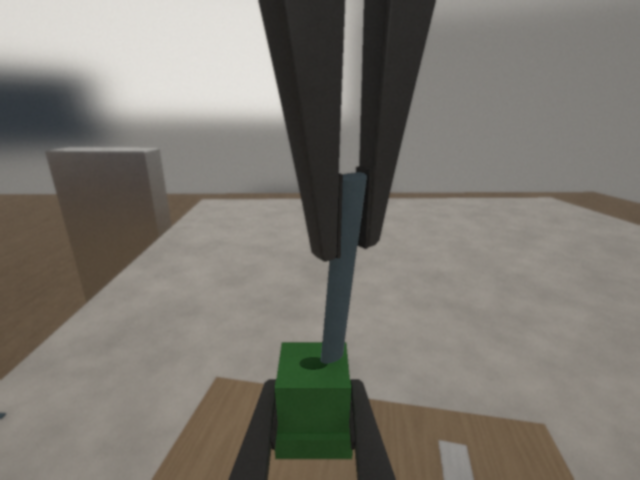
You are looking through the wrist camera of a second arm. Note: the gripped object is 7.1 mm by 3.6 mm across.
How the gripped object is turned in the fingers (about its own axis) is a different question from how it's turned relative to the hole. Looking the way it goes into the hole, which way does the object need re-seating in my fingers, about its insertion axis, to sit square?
Counterclockwise
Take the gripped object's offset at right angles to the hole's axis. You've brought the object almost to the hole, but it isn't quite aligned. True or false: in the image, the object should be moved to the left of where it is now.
True
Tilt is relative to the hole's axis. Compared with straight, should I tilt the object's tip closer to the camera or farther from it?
Closer to the camera.
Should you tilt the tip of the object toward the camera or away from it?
toward
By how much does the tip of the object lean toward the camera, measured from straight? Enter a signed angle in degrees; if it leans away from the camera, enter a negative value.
-2°
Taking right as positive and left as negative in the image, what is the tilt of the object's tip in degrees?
-3°
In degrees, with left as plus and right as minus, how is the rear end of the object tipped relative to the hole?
-3°
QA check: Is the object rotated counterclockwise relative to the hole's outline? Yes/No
Yes
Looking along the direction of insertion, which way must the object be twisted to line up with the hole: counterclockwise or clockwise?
clockwise
